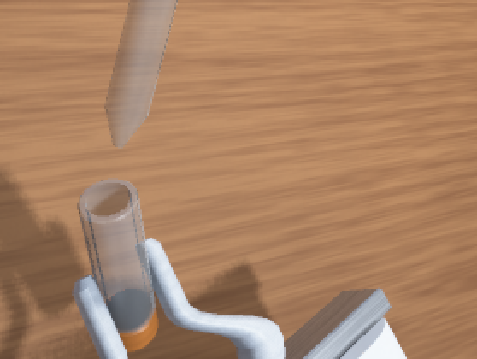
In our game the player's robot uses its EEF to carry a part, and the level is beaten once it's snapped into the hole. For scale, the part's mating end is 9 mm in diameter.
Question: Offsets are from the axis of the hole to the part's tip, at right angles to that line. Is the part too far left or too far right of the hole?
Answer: right
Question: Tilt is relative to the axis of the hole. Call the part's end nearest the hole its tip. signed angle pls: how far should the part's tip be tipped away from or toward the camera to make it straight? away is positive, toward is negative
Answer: +8°
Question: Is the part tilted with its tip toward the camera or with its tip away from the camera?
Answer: It's tilted 8° with its tip toward the camera.
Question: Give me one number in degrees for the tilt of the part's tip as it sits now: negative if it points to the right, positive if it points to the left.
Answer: +21°
